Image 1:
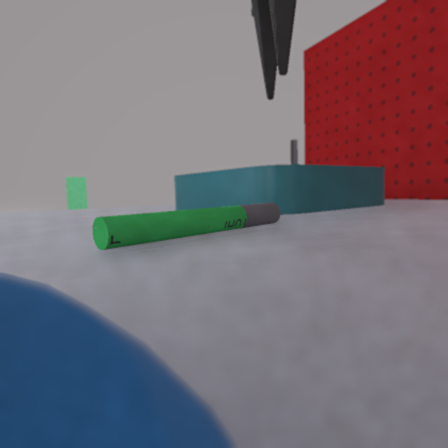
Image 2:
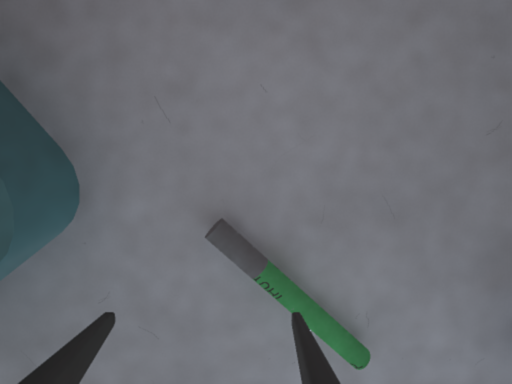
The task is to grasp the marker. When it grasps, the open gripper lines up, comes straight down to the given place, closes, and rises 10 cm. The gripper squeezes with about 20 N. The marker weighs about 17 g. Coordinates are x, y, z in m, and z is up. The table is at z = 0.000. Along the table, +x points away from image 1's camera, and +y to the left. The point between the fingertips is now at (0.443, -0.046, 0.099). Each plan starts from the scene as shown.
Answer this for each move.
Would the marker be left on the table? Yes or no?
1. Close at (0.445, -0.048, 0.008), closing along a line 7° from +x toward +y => Yes
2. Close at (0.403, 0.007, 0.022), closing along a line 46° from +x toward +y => Yes
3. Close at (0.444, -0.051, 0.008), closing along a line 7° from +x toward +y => Yes
